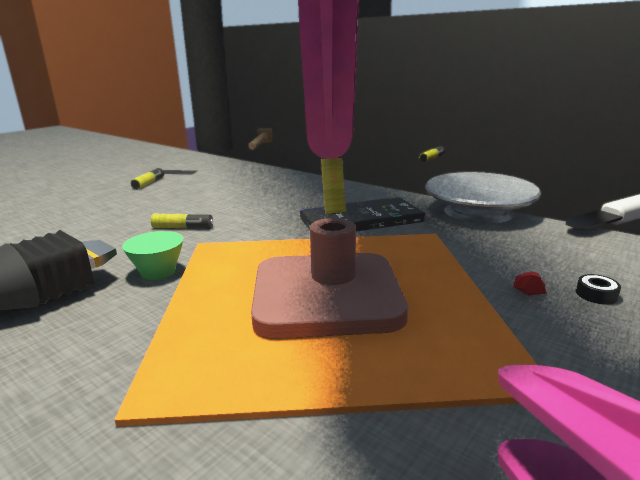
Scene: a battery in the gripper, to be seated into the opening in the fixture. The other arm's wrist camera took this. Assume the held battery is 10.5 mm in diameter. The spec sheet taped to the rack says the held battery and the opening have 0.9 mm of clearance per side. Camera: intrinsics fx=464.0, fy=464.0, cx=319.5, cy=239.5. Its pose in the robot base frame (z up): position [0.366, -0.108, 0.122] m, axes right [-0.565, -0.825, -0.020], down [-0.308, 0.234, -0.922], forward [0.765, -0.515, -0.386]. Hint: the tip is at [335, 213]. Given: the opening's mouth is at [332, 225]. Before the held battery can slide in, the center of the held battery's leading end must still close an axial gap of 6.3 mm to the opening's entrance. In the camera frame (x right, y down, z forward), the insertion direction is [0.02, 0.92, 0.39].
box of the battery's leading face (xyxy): [325, 212, 345, 214]
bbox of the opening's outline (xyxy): [320, 221, 345, 230]
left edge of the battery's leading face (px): [325, 214]
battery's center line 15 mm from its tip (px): [333, 183]
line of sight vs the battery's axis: 88.0°
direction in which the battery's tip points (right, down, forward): [0.08, 0.99, 0.09]
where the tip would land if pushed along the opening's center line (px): [335, 225]

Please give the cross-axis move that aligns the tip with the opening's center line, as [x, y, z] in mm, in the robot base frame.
[0.3, 1.5, 0.0]

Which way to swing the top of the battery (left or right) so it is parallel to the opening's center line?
right

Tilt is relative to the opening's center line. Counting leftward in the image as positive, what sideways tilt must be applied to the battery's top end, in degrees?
-3.8°

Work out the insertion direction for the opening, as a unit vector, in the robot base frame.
[0.00, 0.00, -1.00]

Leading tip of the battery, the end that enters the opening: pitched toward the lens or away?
Toward the lens

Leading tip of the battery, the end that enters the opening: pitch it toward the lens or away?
Away

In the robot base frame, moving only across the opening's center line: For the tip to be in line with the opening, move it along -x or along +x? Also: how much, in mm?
0.3 mm +x

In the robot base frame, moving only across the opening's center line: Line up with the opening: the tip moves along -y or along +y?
+y
